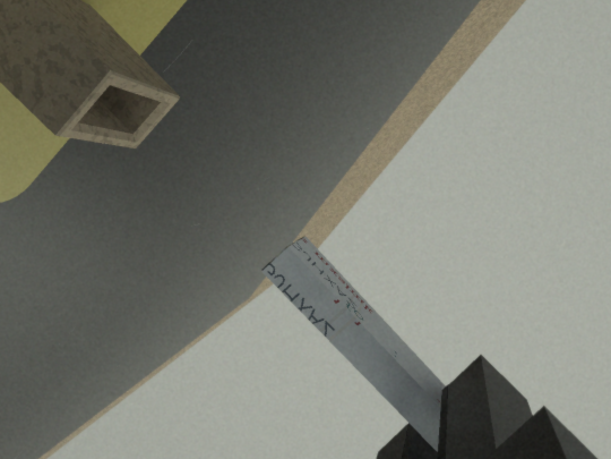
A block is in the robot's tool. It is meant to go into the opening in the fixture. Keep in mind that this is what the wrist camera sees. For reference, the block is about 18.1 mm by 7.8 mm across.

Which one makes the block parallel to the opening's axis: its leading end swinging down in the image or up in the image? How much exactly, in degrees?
1° down
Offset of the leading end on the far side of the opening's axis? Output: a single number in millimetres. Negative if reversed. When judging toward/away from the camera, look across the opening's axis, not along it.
10
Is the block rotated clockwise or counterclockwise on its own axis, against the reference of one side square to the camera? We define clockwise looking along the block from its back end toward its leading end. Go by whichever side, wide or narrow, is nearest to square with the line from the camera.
counterclockwise
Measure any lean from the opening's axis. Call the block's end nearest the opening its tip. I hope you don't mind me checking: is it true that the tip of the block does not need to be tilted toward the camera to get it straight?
Yes
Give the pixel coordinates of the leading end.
(283, 251)
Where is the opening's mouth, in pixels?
(125, 115)
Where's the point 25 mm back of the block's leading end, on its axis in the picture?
(361, 333)
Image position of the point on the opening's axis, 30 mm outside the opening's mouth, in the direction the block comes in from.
(239, 228)
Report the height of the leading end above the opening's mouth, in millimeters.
38
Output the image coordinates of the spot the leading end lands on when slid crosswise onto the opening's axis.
(267, 257)
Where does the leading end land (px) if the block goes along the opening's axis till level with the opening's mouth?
(153, 121)
